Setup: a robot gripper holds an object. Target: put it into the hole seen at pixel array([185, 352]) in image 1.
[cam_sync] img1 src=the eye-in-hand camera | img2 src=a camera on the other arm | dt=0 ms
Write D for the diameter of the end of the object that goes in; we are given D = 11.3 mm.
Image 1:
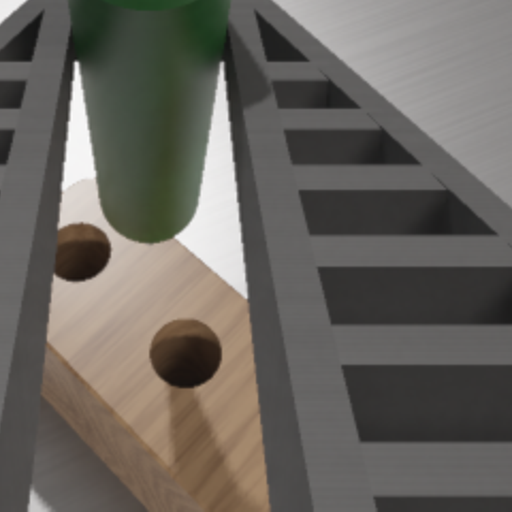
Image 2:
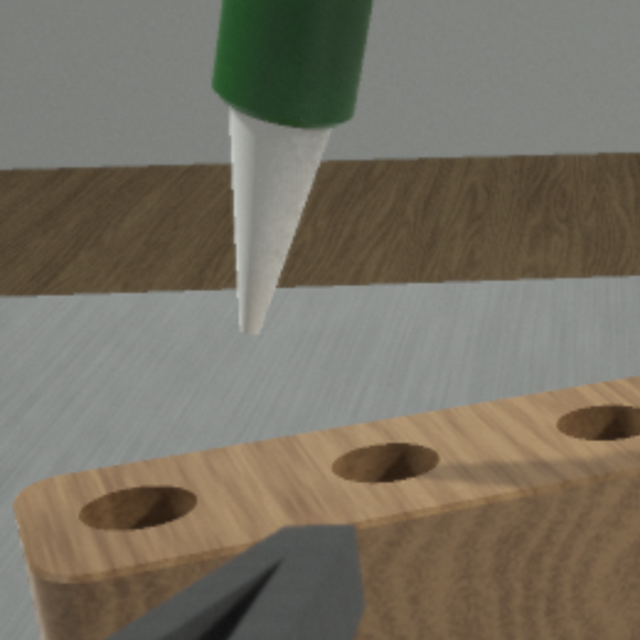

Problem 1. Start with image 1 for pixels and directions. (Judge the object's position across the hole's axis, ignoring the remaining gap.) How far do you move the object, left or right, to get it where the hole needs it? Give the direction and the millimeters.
5.2 mm right
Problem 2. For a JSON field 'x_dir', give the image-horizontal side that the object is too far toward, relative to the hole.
left
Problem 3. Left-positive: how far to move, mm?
-5.2 mm
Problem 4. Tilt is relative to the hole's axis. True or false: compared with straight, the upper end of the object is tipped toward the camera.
True
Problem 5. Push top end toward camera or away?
away
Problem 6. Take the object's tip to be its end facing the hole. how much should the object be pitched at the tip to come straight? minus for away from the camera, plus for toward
+16°
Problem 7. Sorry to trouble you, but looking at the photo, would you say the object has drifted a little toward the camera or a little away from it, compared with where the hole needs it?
away
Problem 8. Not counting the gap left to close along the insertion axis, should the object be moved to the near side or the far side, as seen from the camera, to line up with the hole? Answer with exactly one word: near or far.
near
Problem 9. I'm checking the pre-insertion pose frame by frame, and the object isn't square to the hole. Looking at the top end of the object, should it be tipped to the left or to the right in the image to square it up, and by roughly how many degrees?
To the left, about 2°
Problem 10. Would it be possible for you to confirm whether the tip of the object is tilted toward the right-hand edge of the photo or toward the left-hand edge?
It is tilted toward the left-hand edge.
